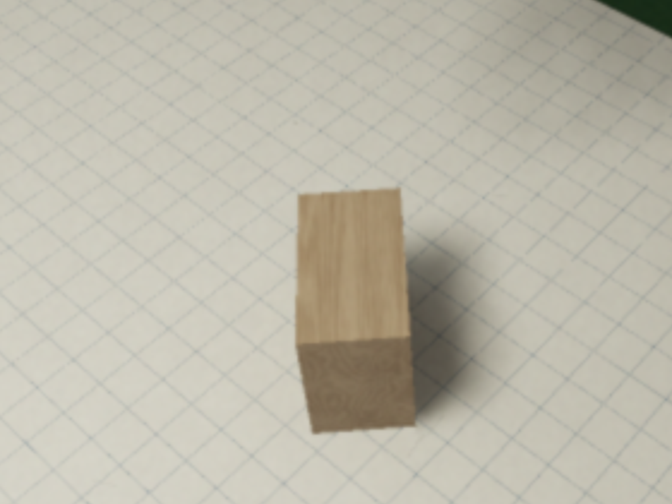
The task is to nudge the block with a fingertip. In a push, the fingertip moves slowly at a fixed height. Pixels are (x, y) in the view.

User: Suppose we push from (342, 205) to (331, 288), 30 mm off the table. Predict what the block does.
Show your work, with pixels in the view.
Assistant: In the view, it goes mostly down.
The center of mass is at (356, 310). Projected to the push's height, it's at (357, 314).
The push's line passes left of the center of mass.
Pushing down, left of the center of mass, turns it counterclockwise.
Answer: It slides, and turns counterclockwise by about 15° (seen from above).
